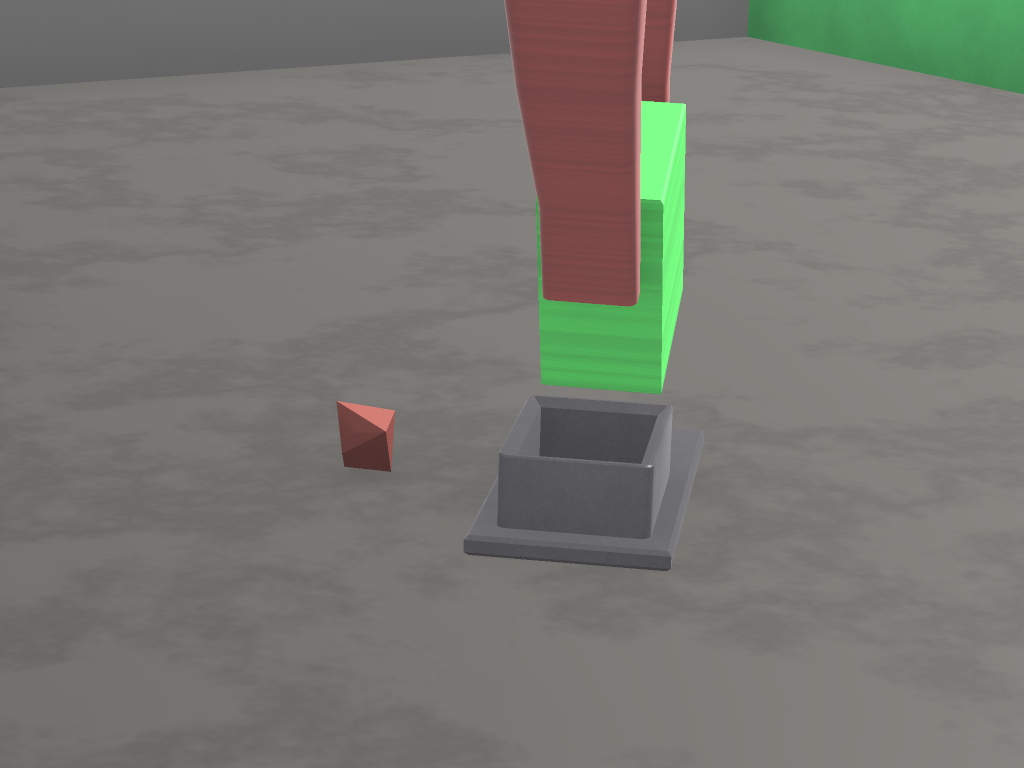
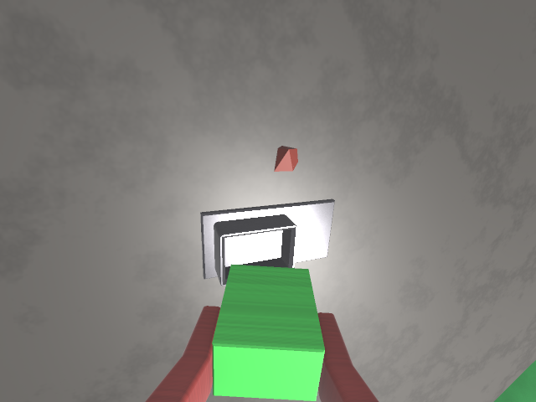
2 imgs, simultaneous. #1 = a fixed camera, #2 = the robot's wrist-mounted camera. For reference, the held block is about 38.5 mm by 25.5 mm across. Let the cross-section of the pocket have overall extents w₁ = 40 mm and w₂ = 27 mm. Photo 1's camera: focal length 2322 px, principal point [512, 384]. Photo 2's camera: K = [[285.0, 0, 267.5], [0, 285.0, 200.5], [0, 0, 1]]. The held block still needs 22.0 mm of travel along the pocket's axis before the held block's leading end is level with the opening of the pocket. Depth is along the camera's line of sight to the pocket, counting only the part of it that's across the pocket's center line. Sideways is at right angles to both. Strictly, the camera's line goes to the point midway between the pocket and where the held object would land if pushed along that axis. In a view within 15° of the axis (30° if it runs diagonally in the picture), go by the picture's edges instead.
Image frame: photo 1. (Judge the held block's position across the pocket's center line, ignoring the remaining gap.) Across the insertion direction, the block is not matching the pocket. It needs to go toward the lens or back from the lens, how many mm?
Back from the lens, 3.4 mm.
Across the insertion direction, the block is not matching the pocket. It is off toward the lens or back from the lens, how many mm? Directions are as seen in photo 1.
Toward the lens, 3.4 mm.
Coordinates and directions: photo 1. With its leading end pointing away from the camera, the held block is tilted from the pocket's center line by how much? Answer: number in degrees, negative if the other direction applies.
21
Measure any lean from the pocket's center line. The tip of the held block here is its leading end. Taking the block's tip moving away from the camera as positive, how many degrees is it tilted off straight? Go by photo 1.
21°
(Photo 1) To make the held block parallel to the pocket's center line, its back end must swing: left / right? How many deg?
right, 2°
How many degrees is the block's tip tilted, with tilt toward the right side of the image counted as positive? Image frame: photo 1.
2°
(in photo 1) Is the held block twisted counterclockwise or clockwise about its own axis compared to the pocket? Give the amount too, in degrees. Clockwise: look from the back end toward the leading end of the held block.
clockwise, 1°
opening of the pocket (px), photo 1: [588, 428]
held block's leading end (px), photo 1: [613, 337]
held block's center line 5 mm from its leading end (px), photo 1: [613, 318]
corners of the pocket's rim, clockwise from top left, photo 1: [541, 398], [658, 407], [639, 460], [514, 451]
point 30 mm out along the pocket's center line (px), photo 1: [593, 297]
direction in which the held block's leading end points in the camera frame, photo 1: [0.03, 0.79, 0.61]
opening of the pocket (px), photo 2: [259, 255]
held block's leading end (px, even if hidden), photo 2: [268, 287]
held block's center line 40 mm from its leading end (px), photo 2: [266, 354]
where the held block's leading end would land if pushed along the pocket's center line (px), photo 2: [254, 263]
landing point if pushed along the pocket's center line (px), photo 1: [609, 434]
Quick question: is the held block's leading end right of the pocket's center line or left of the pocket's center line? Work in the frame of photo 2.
left
